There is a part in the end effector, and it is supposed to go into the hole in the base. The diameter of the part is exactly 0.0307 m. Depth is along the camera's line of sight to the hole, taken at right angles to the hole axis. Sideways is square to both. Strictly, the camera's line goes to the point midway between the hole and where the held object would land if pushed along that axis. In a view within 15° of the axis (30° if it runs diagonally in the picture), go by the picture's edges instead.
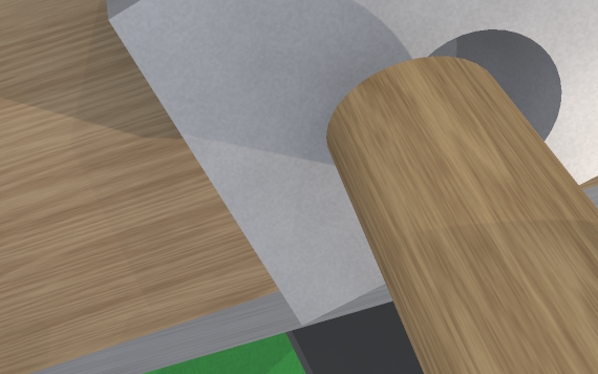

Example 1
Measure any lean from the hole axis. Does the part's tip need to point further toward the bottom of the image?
Yes
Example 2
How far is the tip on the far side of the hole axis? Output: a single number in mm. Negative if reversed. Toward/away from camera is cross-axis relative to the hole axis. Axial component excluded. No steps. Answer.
-14
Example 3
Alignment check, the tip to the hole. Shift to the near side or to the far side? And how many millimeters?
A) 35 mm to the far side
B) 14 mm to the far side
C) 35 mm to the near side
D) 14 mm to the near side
B
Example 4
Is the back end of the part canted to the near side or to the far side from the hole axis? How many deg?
far side, 14°
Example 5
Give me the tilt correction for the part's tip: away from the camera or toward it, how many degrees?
Away from the camera, 14°
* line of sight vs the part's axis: 50°
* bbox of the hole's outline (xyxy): [399, 29, 561, 179]
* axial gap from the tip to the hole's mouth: 7 mm
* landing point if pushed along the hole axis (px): [394, 109]
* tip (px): [411, 122]
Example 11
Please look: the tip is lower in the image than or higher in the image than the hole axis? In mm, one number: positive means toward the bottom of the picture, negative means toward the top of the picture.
+9
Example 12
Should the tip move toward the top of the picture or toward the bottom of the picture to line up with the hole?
up
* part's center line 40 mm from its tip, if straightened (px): [559, 237]
